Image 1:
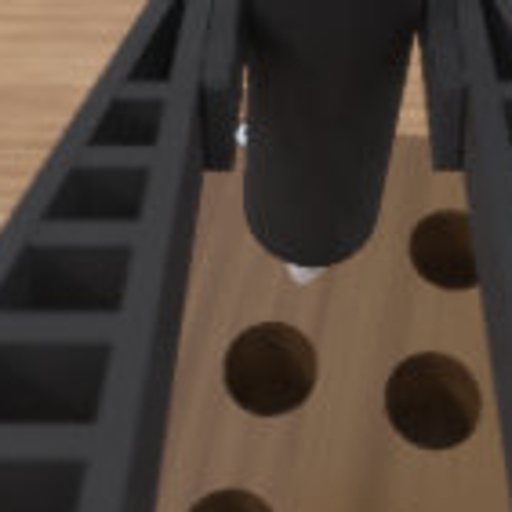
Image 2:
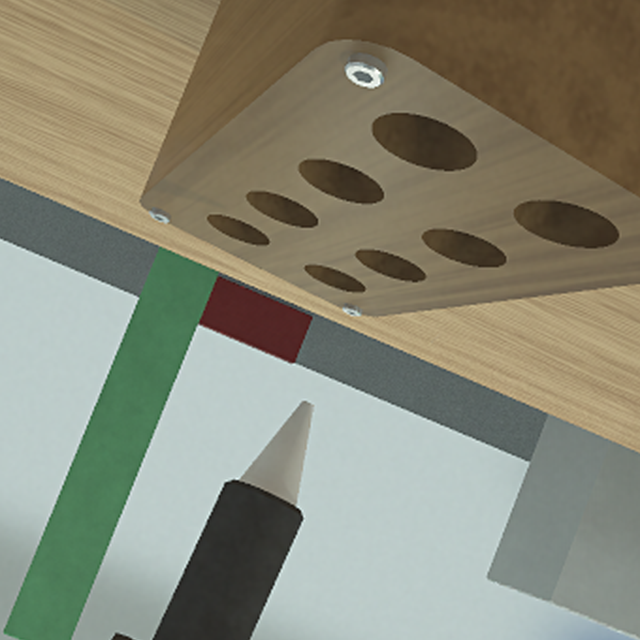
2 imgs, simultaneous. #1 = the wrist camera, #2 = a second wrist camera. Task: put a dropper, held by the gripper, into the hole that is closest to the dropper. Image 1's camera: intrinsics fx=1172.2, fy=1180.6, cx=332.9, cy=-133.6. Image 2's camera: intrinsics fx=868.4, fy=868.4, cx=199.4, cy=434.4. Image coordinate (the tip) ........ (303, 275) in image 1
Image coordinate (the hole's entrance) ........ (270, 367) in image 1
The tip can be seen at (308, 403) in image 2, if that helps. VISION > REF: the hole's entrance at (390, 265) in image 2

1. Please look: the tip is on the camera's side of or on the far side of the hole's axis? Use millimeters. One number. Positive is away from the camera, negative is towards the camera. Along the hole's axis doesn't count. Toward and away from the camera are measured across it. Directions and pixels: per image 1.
-2.3

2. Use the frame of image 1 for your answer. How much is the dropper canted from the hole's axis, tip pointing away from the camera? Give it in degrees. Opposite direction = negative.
5.1

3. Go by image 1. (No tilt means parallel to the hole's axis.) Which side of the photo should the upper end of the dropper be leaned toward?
The left.

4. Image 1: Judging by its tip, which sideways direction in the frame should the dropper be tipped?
Right
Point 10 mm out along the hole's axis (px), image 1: (268, 333)
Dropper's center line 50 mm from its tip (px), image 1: (330, 39)
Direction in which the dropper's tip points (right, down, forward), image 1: [-0.07, 0.68, 0.73]
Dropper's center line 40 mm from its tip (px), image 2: (212, 613)
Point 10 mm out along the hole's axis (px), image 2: (370, 317)
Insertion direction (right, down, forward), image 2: [0.37, -0.93, 0.05]
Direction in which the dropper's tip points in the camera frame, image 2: [0.42, -0.90, 0.13]
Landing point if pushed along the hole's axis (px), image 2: (367, 252)
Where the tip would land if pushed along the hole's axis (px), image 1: (307, 381)

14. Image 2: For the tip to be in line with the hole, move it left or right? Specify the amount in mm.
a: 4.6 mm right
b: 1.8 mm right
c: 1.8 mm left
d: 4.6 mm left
a
